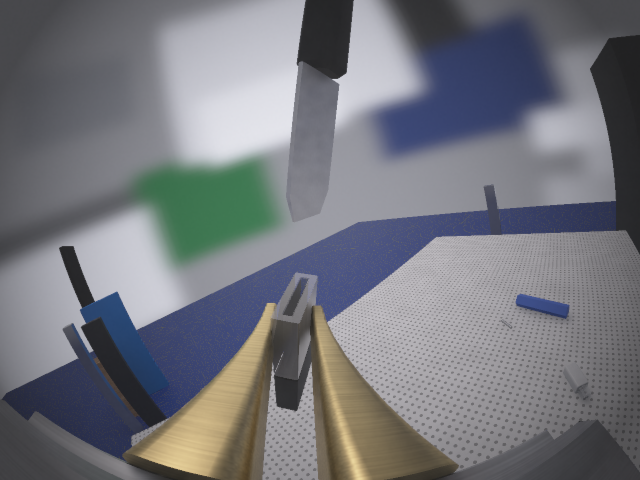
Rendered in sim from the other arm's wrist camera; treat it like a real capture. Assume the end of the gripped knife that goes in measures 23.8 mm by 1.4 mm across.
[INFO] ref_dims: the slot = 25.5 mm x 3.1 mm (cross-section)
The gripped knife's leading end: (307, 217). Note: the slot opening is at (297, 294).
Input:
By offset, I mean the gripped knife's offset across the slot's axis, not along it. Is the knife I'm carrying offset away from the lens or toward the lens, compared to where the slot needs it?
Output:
It's offset away from the lens.
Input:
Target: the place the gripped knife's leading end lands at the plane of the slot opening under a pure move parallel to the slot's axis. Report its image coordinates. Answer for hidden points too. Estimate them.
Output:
(303, 291)
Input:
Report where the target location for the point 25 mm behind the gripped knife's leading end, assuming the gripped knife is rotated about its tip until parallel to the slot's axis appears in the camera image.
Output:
(312, 139)
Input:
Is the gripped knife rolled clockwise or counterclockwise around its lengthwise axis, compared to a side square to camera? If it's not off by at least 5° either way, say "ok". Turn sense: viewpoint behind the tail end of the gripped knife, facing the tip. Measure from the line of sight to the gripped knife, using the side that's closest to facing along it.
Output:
clockwise
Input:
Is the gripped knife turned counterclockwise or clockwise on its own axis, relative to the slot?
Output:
clockwise
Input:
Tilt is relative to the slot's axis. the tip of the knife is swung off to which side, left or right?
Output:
left
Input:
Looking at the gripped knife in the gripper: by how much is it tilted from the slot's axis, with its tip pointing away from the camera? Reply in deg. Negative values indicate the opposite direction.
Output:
-1
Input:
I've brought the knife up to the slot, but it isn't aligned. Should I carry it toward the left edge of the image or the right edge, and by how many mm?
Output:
The left edge, 2.3 mm
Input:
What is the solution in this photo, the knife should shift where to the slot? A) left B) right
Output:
A
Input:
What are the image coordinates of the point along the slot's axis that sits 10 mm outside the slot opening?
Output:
(298, 270)
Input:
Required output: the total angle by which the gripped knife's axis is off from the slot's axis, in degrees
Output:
2
